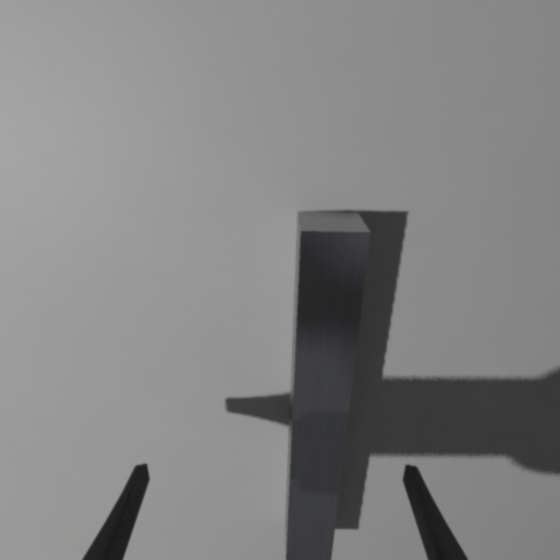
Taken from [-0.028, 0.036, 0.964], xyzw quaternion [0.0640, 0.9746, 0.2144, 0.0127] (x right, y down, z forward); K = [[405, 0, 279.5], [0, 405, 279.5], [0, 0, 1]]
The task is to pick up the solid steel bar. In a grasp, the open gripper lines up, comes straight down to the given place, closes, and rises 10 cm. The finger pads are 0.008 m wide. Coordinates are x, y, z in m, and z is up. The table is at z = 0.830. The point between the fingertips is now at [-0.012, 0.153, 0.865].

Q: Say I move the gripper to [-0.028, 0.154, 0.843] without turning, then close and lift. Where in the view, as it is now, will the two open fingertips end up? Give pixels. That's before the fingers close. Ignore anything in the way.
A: [206, 420] and [429, 421]

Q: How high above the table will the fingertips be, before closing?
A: 0.013 m

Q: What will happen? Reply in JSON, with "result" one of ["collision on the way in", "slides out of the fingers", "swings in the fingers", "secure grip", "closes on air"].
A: {"result": "secure grip"}

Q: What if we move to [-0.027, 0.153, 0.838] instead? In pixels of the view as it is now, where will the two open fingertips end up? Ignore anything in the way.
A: [205, 410] and [422, 411]

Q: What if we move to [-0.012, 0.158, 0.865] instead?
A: [152, 480] and [403, 480]
